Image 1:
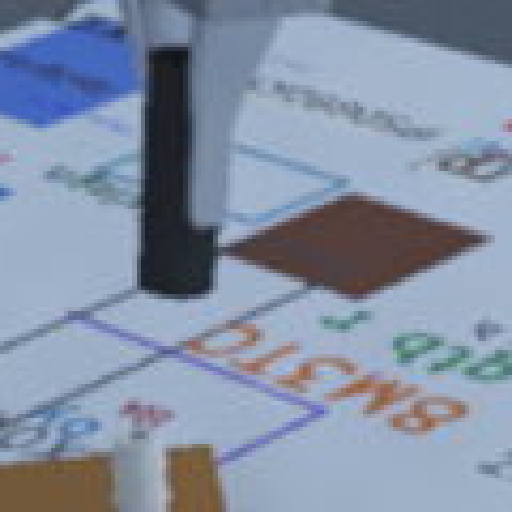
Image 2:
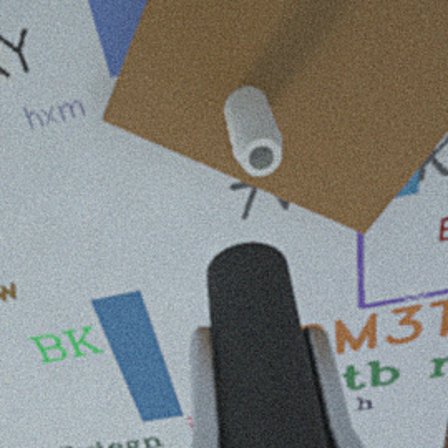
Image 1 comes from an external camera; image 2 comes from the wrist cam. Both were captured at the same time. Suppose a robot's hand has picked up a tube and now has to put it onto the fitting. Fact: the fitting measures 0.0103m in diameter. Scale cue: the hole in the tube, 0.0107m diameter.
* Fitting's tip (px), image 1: (136, 435)
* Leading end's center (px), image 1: (175, 286)
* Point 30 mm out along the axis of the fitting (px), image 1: (125, 282)
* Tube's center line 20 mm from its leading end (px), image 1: (182, 178)
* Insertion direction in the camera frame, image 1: [0.05, 0.89, 0.45]
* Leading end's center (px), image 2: (246, 271)
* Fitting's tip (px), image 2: (261, 157)
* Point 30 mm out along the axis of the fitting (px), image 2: (287, 239)
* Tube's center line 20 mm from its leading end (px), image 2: (260, 365)
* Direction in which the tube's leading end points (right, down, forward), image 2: [0.00, -0.77, 0.64]
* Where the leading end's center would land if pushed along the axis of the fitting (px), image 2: (230, 189)
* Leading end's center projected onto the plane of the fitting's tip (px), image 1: (185, 436)
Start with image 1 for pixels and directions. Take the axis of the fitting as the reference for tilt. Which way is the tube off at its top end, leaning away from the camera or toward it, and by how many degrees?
Away from the camera, 4°
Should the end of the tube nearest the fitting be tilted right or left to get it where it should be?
right
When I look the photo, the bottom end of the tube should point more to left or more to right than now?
right
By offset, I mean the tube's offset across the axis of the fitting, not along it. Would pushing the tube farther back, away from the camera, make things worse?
No
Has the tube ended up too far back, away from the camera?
No
